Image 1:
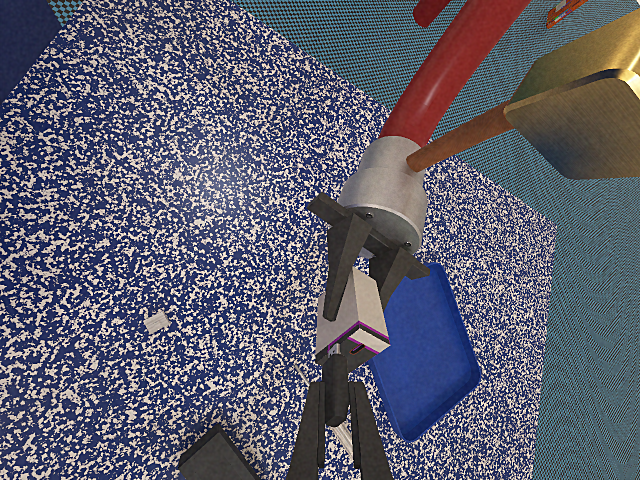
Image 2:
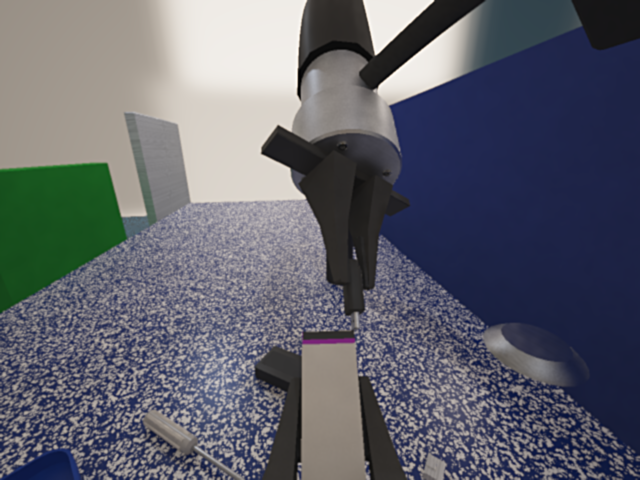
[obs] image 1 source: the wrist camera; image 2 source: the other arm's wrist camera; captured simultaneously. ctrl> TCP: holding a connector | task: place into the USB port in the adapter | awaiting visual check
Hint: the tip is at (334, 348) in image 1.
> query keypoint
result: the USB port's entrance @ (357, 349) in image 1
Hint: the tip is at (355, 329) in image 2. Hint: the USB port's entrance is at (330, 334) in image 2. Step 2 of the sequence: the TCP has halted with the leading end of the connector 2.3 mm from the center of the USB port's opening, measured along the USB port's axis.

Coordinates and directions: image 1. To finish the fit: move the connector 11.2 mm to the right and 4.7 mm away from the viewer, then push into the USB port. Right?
No. Turn the connector 8° clockwise, as seen from its rear end. Then make that move, and guide it straight in.

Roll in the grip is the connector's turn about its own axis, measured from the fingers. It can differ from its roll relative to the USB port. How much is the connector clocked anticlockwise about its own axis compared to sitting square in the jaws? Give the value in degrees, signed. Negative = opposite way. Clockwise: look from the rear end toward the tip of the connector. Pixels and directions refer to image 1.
-31
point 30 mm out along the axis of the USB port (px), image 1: (364, 416)
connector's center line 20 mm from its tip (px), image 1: (335, 390)
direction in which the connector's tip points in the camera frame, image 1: [0.03, -0.54, 0.84]
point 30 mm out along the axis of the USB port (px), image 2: (327, 267)
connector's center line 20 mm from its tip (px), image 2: (352, 285)
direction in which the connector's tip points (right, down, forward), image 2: [0.02, 0.89, -0.45]
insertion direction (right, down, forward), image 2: [0.02, 0.89, -0.45]
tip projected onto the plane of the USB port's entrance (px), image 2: (356, 335)
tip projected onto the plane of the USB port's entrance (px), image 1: (334, 343)
